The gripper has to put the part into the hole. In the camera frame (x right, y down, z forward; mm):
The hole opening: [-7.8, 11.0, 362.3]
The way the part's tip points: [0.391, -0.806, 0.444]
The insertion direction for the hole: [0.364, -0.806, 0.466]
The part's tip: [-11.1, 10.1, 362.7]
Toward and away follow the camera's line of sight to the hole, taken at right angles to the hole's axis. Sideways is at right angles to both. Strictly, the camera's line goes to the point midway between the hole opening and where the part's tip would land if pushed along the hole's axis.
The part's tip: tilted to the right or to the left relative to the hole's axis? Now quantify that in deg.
right, 1 deg

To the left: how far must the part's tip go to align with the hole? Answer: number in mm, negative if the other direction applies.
-3.3

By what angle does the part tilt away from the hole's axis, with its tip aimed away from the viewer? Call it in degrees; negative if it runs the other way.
-1
